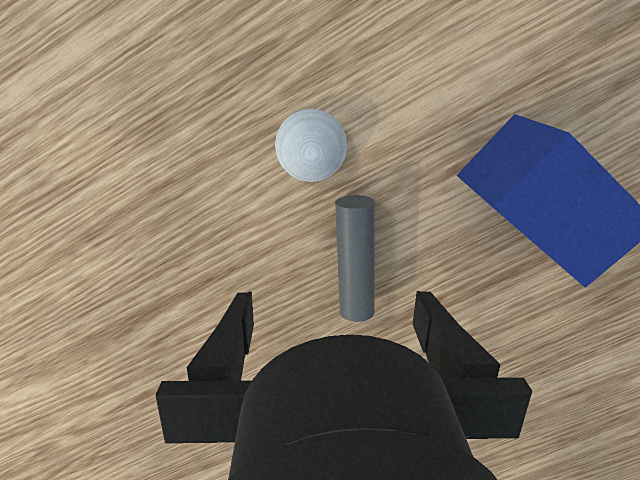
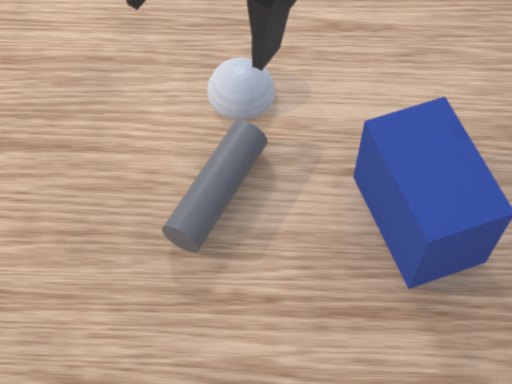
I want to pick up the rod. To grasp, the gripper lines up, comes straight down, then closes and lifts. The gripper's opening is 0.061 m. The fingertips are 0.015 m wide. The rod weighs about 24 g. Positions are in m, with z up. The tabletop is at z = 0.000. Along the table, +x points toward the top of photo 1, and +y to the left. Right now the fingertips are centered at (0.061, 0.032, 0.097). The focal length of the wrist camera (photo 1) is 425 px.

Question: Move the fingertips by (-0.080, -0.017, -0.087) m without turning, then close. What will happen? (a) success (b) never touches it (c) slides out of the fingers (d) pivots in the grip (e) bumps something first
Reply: b

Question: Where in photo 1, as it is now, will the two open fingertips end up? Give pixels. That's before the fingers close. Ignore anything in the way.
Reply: (304, 336) and (398, 335)

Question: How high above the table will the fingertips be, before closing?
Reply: 0.009 m
